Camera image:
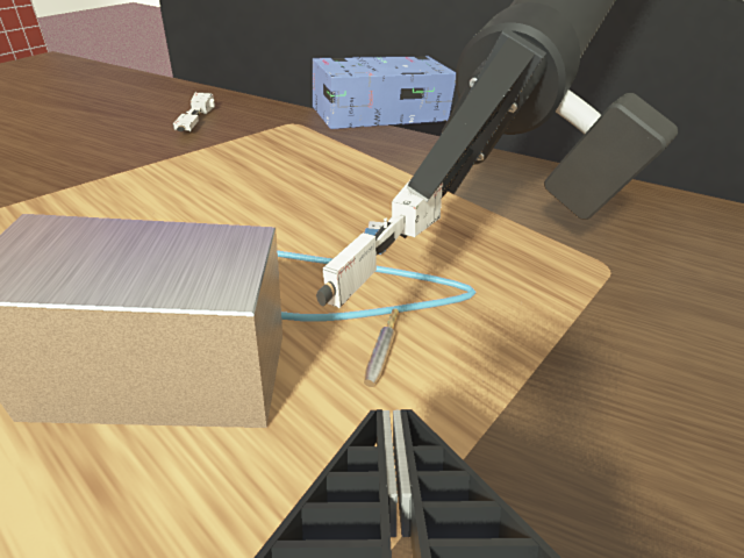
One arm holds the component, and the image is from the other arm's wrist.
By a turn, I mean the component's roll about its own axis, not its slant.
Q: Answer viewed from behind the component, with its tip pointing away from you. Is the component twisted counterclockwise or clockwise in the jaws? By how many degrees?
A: Clockwise, 27.2 degrees
